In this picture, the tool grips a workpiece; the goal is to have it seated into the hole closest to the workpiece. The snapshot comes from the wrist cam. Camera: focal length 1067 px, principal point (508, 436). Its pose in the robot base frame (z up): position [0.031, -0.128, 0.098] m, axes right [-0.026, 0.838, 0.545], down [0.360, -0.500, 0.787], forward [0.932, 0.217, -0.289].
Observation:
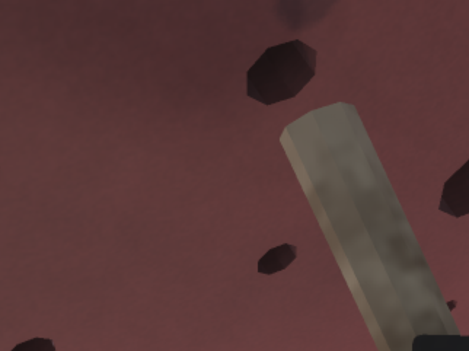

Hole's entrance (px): (282, 73)
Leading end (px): (316, 122)
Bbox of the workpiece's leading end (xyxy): [280, 102, 352, 141]
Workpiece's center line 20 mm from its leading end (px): (400, 300)
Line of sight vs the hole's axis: 51°
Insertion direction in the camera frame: [-0.54, -0.79, 0.29]
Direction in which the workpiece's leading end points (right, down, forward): [-0.42, -0.91, -0.05]
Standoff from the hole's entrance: 8.4 mm
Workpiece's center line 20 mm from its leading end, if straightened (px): (418, 267)
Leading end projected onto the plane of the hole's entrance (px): (276, 65)

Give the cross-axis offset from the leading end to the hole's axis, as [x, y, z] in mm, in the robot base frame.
[1.4, 0.3, 0.0]

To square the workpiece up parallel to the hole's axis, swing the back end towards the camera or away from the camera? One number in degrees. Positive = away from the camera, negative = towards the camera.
-19

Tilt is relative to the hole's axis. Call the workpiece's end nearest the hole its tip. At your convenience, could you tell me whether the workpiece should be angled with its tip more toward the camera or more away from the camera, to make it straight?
Away

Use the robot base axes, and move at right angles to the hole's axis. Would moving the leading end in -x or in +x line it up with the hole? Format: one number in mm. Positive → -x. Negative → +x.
-1.4

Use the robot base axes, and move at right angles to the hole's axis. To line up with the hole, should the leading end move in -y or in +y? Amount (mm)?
+y, 0.3 mm

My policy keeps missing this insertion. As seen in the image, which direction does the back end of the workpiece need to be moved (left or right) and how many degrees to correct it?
Right, 10 degrees

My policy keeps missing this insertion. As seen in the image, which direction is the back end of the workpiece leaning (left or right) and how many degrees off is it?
Left, 10 degrees

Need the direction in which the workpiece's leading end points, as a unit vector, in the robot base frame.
[-0.36, 0.09, -0.93]

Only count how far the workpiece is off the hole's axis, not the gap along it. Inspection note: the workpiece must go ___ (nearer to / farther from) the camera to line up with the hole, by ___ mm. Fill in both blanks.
Farther from, 1.5 mm

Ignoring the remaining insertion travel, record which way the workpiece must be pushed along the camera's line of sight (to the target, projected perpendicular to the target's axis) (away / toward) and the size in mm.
Away, 1.5 mm

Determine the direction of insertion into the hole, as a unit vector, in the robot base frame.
[0.00, 0.00, -1.00]
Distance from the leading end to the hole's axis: 1.5 mm
